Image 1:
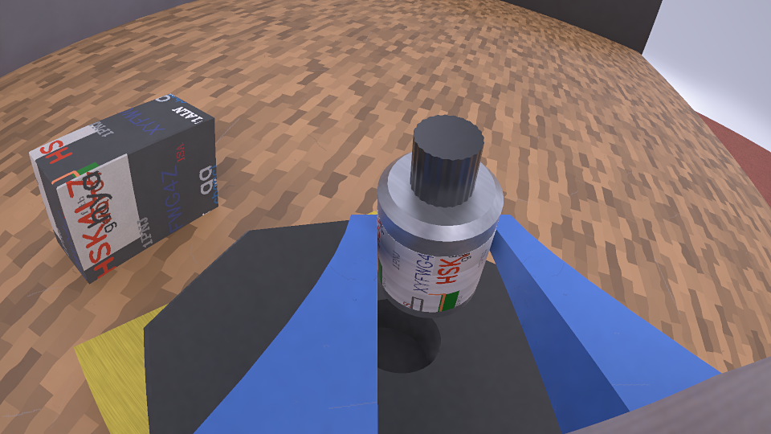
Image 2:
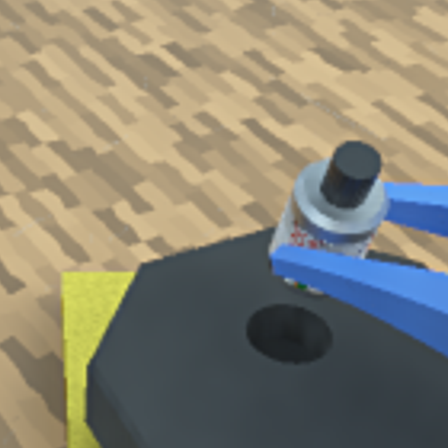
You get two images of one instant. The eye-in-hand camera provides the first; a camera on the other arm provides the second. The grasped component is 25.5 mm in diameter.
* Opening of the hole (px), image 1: (396, 334)
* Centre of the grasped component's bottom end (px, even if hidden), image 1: (427, 277)
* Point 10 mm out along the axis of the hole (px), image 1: (403, 313)
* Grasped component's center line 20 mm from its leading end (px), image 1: (435, 228)
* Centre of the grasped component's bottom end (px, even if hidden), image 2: (309, 266)
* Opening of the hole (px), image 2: (289, 333)
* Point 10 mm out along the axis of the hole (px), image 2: (295, 309)
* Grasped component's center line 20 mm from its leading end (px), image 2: (328, 224)
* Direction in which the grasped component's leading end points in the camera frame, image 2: [-0.06, 0.44, 0.90]
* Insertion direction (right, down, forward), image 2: [-0.03, 0.66, 0.75]
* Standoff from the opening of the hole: 24.7 mm
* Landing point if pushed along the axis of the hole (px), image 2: (293, 327)
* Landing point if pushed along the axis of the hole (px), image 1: (406, 333)

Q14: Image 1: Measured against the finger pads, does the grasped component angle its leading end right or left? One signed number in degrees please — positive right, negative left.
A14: 0.0

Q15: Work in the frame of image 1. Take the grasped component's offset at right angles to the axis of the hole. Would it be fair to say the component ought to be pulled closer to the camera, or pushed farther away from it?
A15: pulled

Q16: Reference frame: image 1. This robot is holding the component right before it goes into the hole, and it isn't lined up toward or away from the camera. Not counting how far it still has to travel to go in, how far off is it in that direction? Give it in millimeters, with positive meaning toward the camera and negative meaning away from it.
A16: -1.3 mm

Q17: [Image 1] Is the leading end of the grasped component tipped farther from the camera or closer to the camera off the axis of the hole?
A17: Farther

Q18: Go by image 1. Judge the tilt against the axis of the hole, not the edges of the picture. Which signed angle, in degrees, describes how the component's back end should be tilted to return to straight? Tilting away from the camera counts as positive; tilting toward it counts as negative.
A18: +13.8°

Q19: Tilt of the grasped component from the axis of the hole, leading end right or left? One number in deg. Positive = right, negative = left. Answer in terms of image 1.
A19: 5.9
